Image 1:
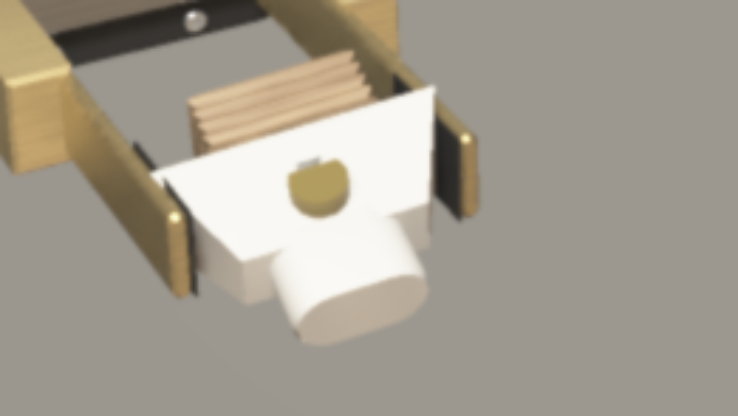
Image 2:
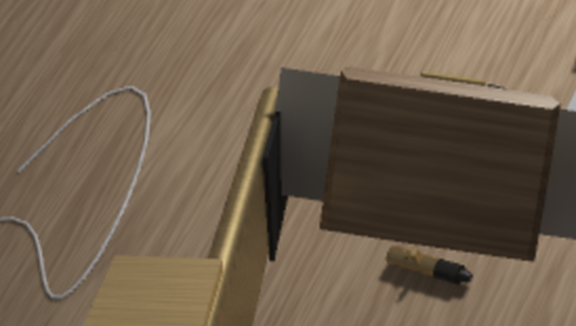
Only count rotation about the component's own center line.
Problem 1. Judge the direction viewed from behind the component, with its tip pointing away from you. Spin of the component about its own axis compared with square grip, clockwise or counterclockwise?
Clockwise

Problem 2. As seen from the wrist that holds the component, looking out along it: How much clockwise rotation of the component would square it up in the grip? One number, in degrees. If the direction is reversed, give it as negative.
-8

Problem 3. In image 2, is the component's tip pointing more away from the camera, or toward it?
Away

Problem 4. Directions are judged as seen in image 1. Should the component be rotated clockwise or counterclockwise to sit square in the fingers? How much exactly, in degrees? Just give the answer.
8° clockwise

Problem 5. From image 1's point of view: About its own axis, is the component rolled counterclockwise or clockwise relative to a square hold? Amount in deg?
8° counterclockwise
